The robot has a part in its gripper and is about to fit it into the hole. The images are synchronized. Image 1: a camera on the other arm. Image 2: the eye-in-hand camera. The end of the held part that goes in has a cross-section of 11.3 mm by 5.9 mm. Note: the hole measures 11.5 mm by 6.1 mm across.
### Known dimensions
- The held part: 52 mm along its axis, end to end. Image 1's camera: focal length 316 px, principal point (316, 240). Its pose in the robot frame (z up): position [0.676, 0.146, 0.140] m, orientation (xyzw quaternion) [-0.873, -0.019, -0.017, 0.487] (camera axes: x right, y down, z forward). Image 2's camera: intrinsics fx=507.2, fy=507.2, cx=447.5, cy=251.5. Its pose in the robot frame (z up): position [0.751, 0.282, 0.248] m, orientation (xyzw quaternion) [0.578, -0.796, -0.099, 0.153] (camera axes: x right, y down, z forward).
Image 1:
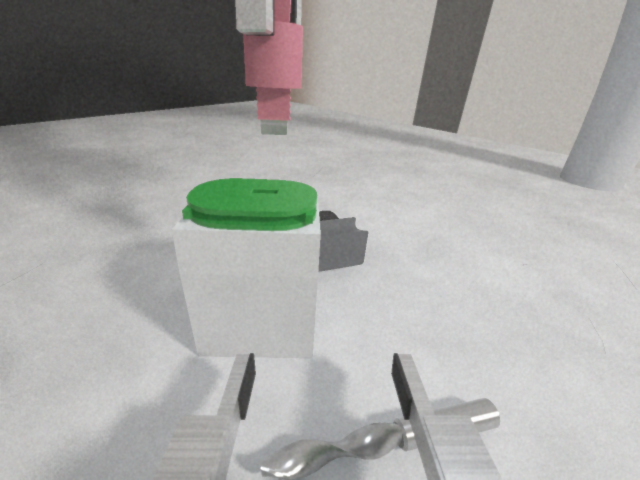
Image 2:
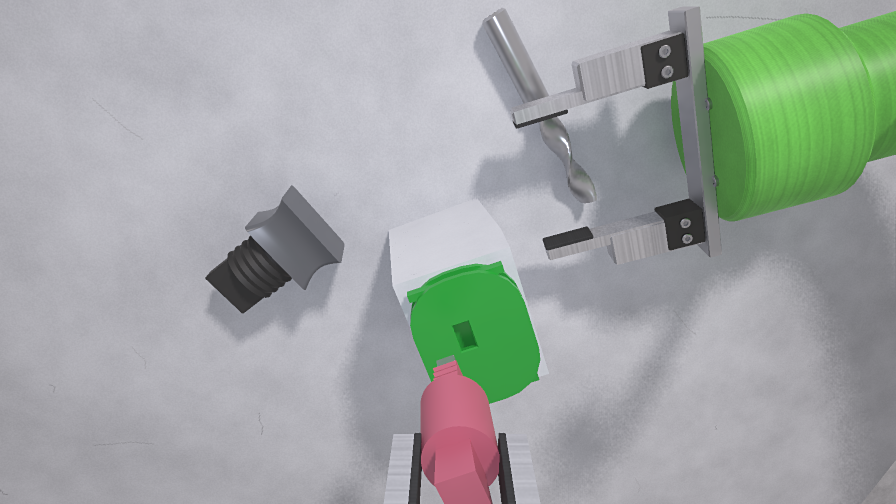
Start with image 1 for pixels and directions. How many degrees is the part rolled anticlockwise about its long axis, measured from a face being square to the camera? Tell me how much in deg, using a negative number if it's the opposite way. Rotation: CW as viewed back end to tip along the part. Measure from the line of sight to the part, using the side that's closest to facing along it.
-4
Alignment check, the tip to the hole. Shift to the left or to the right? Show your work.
Tip at (274, 133), hole at (264, 190)
Gap along the axis ≈ 24.7 mm
Pushed straight in, it lands at (275, 187)
Its miss has a component of 10.4 px to the right
Scale that way ≈ 2.14 px/mm
Offset = 10.4 / 2.14 = 4.9 mm
Final answer: Left
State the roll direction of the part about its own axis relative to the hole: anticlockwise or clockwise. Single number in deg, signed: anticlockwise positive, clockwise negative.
2
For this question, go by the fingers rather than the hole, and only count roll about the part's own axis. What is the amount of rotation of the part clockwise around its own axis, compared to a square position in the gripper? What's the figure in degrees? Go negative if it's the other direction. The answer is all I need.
-20
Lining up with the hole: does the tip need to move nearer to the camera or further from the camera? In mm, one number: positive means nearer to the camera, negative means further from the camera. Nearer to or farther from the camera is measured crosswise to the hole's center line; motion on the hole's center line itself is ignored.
5.2
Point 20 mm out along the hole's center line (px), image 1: (263, 146)
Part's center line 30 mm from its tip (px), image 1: (273, 55)
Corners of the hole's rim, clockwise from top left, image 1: (253, 188), (277, 189), (276, 193), (251, 192)
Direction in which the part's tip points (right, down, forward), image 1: [-0.05, 0.89, 0.46]
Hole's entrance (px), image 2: (464, 337)
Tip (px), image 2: (451, 370)
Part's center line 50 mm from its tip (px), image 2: (464, 492)
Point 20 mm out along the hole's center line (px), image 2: (470, 367)
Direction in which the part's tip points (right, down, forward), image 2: [-0.06, -0.36, 0.93]
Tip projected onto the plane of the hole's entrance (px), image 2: (446, 332)
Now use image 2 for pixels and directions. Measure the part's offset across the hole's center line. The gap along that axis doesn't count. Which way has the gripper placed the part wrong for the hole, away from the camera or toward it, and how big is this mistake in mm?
Toward the camera, 3.1 mm.
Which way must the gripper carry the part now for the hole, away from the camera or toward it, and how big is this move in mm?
Away from the camera, 3.1 mm.
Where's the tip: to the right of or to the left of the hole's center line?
Left
